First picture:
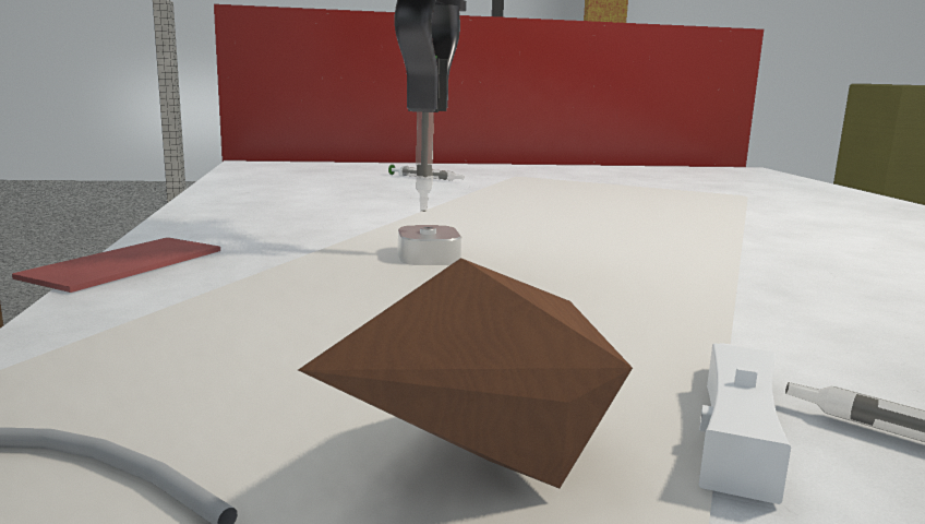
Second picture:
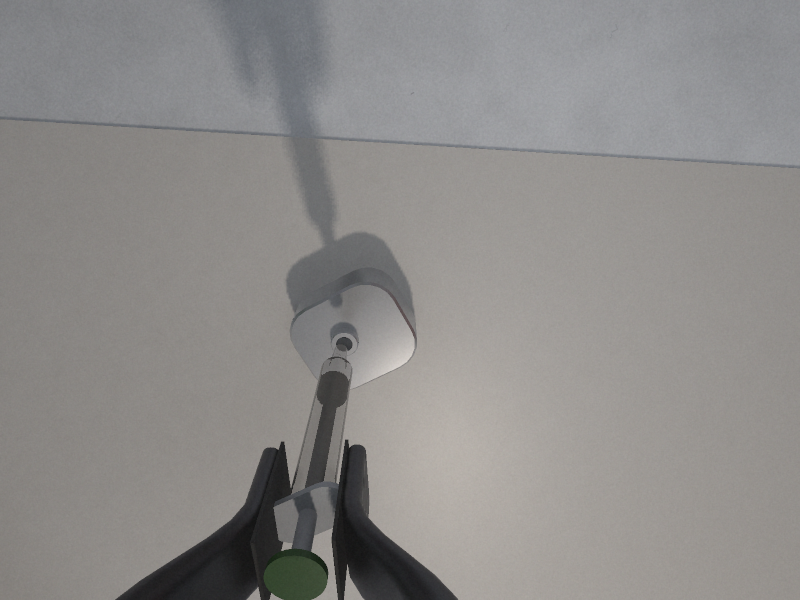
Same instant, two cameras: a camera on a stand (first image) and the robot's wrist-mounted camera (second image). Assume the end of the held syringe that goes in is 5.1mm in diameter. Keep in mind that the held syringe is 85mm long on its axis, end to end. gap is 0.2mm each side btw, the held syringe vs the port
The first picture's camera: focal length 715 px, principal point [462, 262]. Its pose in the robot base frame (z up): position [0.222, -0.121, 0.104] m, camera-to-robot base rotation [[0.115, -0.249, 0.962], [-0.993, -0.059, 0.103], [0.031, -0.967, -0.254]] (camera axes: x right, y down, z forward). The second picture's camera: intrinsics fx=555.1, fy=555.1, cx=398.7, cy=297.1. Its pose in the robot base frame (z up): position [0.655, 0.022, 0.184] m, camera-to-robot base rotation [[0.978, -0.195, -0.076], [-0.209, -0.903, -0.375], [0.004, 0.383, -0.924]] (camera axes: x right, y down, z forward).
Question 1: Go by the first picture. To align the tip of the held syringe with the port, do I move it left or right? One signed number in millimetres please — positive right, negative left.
2.8
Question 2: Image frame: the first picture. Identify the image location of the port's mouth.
[428, 227]
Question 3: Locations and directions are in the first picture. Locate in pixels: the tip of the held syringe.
[423, 210]
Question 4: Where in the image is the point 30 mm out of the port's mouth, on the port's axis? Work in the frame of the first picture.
[429, 175]
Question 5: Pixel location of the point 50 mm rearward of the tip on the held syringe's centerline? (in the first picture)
[425, 121]
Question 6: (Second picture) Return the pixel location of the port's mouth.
[344, 344]
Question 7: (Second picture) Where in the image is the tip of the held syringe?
[340, 350]
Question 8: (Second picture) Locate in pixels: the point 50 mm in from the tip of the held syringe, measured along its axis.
[321, 450]
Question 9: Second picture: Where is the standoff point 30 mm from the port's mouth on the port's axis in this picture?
[335, 392]
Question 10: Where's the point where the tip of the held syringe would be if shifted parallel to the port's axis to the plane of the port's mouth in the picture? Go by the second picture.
[343, 336]
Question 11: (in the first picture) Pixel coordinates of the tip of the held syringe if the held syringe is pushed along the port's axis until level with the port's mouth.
[423, 227]
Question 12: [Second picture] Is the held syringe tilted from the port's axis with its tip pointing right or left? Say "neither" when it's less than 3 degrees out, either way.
neither
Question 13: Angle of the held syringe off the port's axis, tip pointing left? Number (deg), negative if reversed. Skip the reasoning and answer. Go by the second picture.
0
